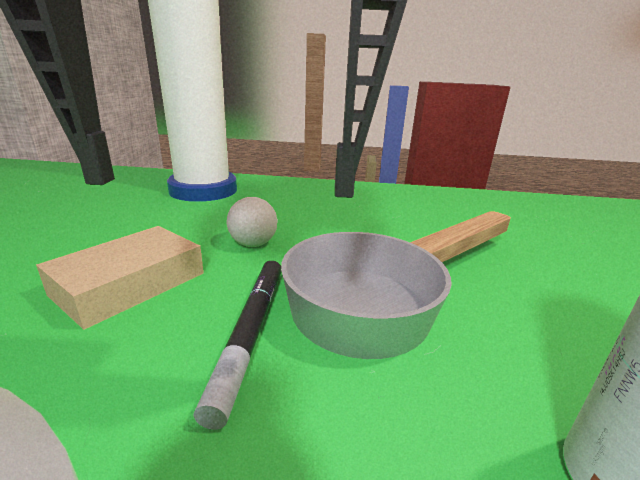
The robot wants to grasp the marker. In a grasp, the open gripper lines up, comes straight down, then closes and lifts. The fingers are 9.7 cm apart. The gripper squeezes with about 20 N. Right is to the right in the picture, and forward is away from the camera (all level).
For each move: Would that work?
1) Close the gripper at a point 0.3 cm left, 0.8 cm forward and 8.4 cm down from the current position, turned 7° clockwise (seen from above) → No.
